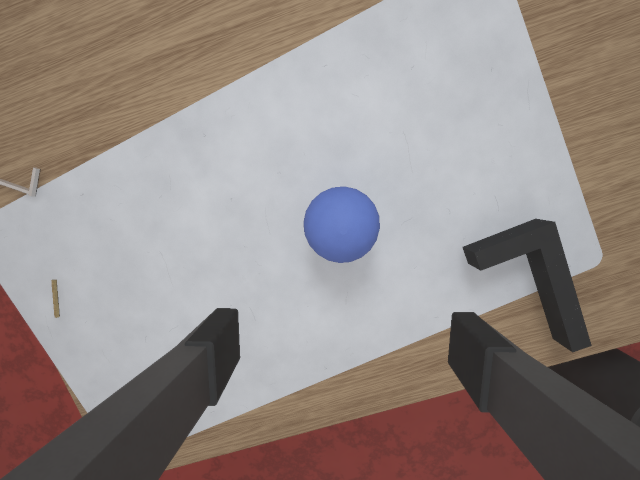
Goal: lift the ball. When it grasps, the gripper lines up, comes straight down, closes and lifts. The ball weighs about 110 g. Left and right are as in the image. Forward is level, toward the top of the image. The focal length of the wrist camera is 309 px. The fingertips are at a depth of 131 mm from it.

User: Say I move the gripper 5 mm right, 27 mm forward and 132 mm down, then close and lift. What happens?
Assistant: It slips out of the fingers as they lift.

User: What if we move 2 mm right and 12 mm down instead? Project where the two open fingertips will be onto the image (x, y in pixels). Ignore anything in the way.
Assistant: [250, 322] and [442, 325]

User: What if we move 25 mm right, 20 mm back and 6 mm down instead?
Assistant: [300, 369] and [497, 374]

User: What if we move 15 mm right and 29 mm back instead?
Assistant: [275, 395] and [478, 400]

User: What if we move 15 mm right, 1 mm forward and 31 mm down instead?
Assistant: [283, 304] and [455, 307]

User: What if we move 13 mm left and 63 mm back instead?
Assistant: [218, 460] and [410, 465]

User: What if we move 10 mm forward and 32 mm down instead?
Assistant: [256, 287] and [426, 290]

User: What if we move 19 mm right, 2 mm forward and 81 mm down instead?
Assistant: [300, 275] and [431, 277]

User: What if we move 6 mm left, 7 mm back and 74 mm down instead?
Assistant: [262, 291] and [396, 292]
